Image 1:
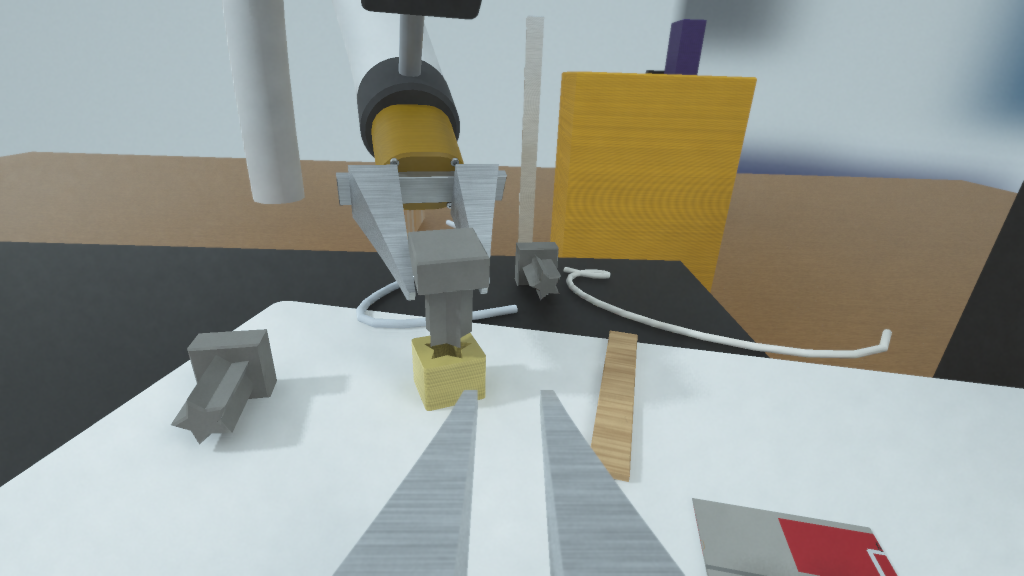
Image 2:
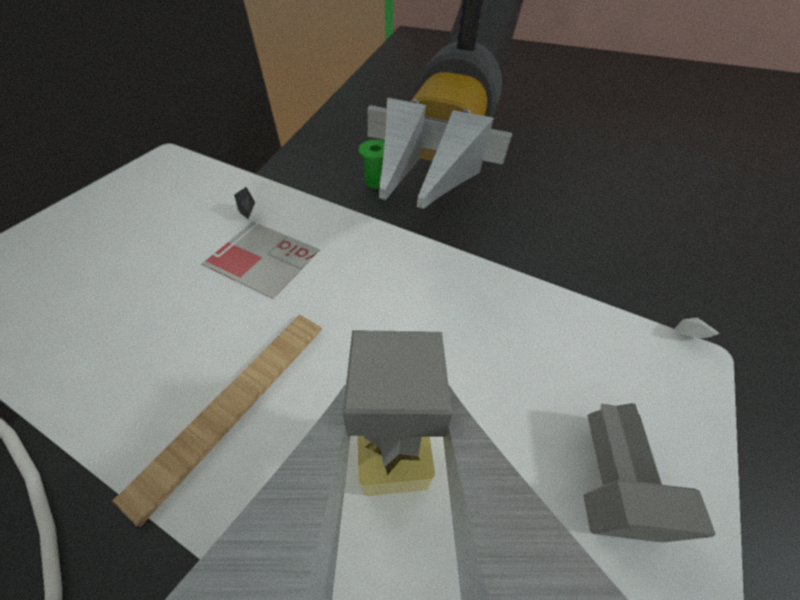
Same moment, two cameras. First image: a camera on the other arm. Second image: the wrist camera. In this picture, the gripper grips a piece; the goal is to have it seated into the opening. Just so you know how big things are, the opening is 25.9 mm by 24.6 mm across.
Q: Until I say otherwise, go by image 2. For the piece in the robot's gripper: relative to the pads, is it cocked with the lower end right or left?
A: Left
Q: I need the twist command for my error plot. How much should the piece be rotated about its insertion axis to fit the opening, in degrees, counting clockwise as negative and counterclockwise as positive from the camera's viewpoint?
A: 5.4°
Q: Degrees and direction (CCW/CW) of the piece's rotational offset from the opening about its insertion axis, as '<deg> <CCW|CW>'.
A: 5.4 CW
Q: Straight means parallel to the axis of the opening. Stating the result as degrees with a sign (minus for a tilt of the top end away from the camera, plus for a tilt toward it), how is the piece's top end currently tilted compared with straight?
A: -8.0°
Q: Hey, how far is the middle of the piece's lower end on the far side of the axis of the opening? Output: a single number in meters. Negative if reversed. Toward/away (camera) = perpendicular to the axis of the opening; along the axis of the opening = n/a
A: -0.0001
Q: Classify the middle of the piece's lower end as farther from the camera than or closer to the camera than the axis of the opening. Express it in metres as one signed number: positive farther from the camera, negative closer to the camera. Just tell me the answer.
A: -0.0001
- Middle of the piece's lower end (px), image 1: (448, 336)
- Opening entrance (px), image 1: (447, 347)
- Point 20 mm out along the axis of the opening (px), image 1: (447, 314)
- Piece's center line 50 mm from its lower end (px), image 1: (447, 252)
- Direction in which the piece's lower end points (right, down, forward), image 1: [-0.06, 0.85, 0.52]
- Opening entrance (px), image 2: (394, 444)
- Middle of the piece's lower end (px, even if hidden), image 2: (393, 439)
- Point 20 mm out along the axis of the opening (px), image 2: (394, 429)
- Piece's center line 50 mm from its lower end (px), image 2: (397, 374)
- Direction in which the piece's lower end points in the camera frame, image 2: [-0.03, 0.70, 0.71]
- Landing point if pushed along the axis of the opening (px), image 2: (393, 444)
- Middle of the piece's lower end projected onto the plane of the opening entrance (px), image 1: (448, 347)
